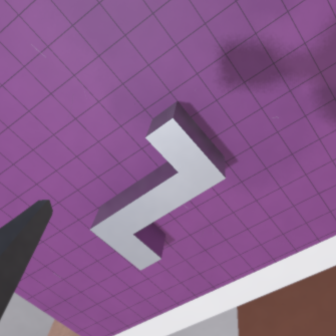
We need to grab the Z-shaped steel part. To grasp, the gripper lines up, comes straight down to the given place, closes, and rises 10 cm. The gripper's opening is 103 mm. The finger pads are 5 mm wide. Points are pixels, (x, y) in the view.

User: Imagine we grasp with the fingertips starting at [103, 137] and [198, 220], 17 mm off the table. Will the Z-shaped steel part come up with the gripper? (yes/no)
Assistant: yes
